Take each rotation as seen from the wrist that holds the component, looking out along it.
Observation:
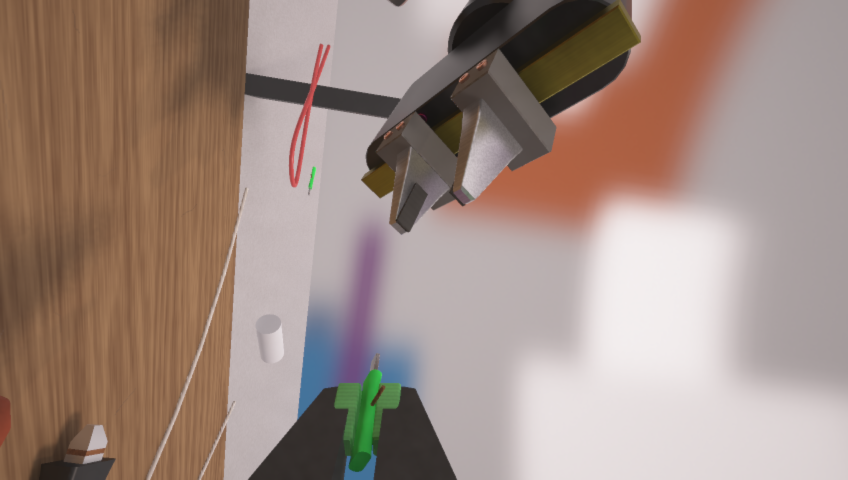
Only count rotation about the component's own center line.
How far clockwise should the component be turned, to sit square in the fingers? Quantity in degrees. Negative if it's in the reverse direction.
-26
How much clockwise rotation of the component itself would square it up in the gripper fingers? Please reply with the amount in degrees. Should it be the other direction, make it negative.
-26
